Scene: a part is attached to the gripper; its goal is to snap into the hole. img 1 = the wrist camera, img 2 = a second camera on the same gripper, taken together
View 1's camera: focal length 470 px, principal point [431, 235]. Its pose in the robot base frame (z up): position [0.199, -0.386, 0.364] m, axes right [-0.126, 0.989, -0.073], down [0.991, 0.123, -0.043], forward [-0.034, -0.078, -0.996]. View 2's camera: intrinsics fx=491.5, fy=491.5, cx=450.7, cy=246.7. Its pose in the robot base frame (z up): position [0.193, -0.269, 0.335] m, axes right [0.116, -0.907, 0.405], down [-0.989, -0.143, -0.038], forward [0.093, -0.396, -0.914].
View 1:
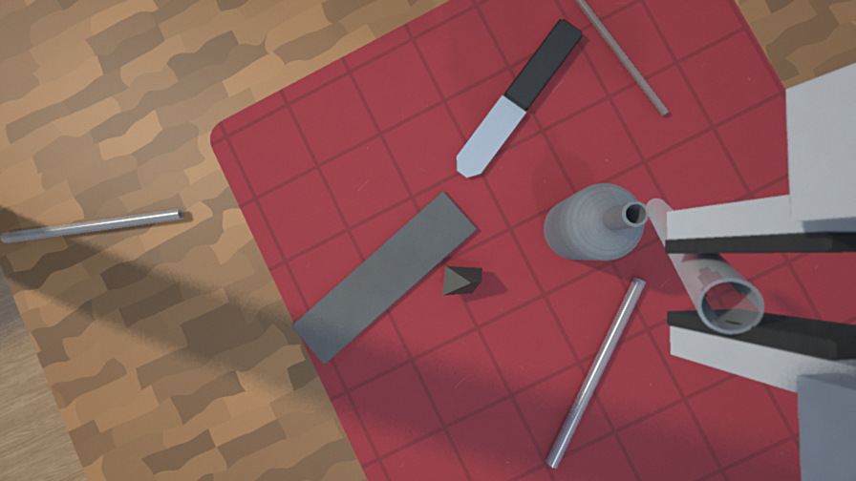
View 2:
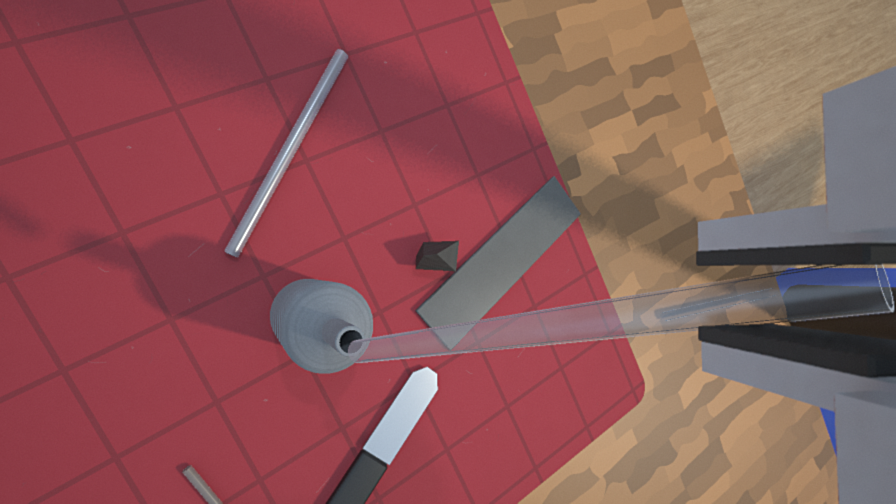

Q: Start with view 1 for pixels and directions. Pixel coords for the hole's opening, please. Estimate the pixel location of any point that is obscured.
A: [635, 213]
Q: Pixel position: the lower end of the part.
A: [656, 207]
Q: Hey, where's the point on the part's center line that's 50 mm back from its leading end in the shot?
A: [667, 223]
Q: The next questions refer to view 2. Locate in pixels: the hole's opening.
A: [351, 341]
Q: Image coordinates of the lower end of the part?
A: [358, 351]
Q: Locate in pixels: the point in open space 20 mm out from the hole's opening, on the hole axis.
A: [363, 349]
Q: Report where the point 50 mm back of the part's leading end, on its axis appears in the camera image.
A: [454, 339]
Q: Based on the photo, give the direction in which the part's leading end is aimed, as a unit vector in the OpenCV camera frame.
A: [-0.65, 0.22, 0.72]
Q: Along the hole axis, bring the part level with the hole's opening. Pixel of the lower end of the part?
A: [346, 343]
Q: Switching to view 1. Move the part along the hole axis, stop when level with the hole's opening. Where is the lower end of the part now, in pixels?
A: [639, 212]
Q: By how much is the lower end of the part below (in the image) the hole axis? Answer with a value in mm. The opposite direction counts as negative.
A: 0
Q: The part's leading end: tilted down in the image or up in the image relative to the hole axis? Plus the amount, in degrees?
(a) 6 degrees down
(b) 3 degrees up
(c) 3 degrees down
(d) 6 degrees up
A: d
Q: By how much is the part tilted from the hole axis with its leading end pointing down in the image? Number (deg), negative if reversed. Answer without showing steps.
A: -6
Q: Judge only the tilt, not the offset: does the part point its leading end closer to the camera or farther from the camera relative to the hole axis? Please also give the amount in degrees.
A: Farther, 20 degrees
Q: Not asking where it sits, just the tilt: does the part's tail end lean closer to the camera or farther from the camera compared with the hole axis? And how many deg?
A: Closer, 20 degrees
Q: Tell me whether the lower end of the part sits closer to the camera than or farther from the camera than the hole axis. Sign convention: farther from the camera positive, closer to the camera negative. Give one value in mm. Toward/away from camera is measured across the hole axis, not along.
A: 2
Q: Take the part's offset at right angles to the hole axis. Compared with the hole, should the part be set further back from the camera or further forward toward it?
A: Further forward
